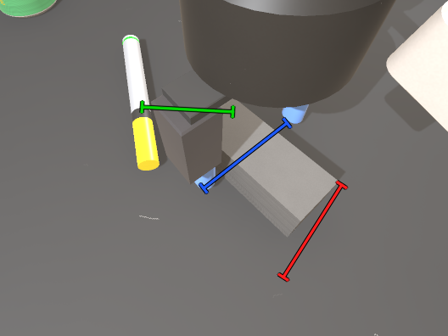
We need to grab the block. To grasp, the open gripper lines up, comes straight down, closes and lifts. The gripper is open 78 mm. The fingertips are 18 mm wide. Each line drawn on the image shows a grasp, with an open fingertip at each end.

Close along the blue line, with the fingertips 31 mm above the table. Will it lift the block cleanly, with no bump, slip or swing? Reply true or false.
true
